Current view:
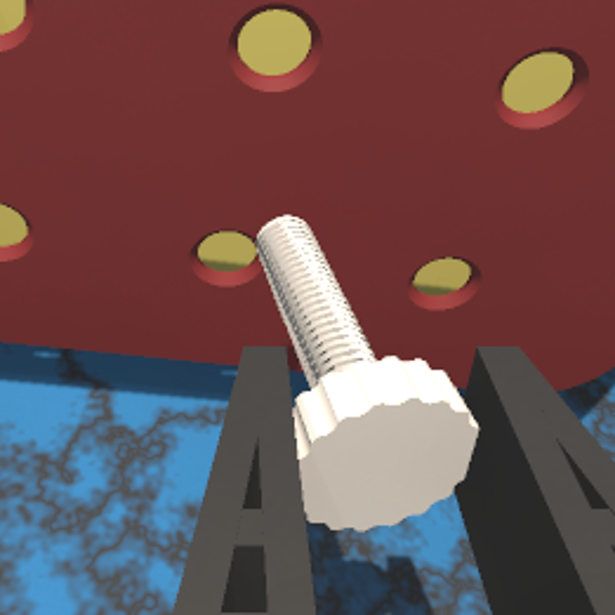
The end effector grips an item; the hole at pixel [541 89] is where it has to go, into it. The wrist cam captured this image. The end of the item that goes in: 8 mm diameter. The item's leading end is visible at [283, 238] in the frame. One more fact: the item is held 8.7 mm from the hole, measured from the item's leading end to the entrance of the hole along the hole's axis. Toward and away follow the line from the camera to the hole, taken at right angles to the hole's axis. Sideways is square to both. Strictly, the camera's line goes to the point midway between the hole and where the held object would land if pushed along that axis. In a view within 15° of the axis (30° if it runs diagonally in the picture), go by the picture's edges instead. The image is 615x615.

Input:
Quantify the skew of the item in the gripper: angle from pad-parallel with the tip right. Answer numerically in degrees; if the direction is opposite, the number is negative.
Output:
-11

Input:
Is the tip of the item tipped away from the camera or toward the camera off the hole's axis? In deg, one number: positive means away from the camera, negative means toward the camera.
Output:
1

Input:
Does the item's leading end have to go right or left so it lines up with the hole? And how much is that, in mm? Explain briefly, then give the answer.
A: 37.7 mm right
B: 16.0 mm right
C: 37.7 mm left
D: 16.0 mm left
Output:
Tip at [283, 238], hole at [541, 89]
Gap along the axis ≈ 8.7 mm
Pushed straight in, it lands at [278, 200]
Its miss has a component of 283.4 px left
Scale that way ≈ 7.51 px/mm
Offset = 283.4 / 7.51 = 37.7 mm
Answer: A

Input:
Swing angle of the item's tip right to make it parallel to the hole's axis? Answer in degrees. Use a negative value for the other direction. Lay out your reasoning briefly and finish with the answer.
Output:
Tip at [283, 238]
30 mm back along its center line: [353, 396]
If it were straight, that would be at [302, 418]
The difference has a component of 54.9 px right
At about 9.21 px/mm, that's 54.9 / 9.21 = 6.0 mm
Its tail end leans asin(6.0 / 30) = 12° that way, so its tip points left
Answer: 12

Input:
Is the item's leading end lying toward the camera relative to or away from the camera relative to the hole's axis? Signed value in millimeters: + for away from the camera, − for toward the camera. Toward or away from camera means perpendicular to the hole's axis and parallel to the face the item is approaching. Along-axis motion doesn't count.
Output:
2.6

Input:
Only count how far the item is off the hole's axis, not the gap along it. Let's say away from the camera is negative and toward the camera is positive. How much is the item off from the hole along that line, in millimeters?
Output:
-2.6 mm

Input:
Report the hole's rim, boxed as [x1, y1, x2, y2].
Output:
[504, 56, 578, 120]

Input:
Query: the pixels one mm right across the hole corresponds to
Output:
8.4

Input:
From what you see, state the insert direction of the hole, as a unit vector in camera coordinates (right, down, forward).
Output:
[-0.01, -0.67, 0.74]

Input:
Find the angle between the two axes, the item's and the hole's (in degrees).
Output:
12°
